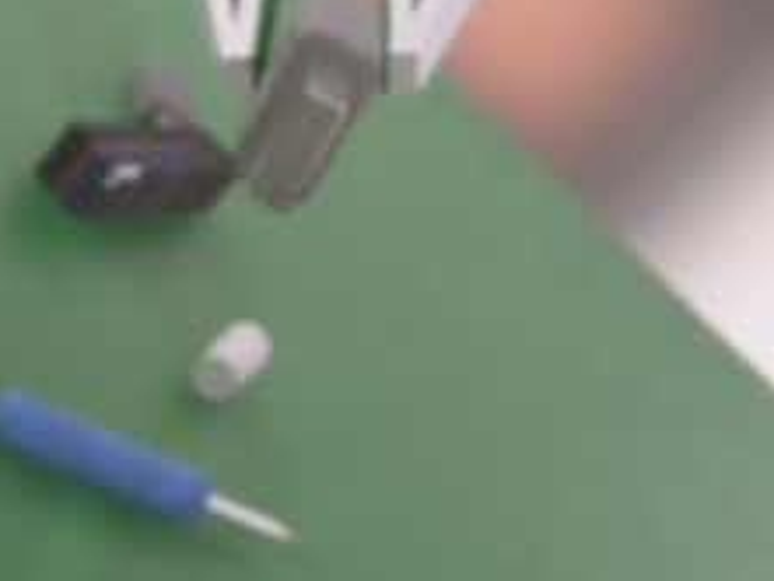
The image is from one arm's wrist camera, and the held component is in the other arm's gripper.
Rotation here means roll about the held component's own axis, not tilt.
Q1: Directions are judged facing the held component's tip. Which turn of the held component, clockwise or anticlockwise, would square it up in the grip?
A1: Anticlockwise
